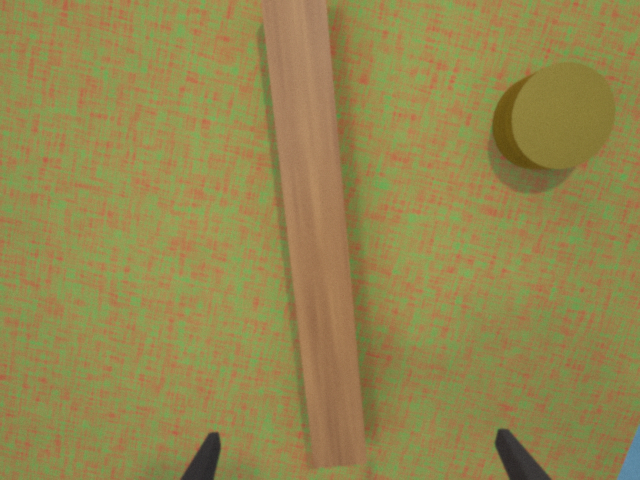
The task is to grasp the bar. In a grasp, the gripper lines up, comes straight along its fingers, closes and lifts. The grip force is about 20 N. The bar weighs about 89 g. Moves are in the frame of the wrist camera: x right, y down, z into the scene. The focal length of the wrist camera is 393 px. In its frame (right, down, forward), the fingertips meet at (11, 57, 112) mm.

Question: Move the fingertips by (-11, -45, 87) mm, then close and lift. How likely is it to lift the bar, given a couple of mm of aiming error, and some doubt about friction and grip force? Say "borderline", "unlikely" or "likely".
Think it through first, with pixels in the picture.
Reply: Open fingertips: (242, 264) and (398, 262)
Their height above the table: 24 mm
Way in: clear.
Between the pads: nothing. They close 3 mm short of it.
Answer: unlikely
